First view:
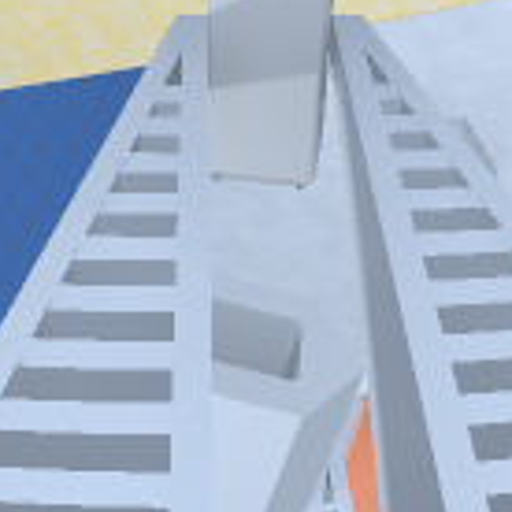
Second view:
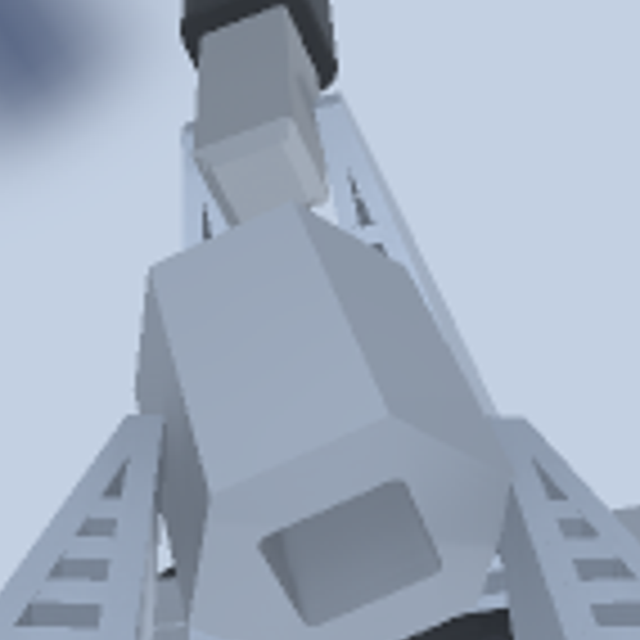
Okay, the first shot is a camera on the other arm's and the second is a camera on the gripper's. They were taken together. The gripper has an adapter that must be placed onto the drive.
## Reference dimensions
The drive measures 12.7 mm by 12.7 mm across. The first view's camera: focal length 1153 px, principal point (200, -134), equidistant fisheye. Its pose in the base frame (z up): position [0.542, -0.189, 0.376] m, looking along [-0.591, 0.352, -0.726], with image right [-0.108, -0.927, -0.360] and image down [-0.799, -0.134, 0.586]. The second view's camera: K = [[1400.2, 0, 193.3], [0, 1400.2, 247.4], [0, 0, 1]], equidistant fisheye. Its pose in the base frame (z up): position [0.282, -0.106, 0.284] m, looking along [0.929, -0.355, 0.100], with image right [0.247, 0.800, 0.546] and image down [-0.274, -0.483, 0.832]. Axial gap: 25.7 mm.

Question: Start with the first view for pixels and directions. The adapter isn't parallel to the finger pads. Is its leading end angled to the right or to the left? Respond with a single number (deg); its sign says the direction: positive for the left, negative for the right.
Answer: -12

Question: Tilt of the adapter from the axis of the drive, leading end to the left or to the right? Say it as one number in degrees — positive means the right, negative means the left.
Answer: 12

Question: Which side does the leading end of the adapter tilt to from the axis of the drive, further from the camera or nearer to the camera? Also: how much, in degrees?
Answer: further, 3°
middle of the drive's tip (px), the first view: (263, 162)
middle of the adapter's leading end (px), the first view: (250, 338)
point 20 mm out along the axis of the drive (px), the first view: (255, 296)
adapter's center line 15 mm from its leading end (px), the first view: (222, 421)
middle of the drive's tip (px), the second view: (261, 185)
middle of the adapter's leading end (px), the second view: (268, 328)
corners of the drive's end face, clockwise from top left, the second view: (201, 165), (285, 133), (319, 205), (237, 235)
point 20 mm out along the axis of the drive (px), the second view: (262, 284)
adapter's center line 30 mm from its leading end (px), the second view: (344, 531)
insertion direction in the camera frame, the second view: [0.04, -0.55, 0.83]
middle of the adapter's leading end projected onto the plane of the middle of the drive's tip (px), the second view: (266, 196)
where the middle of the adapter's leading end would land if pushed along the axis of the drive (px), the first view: (261, 169)
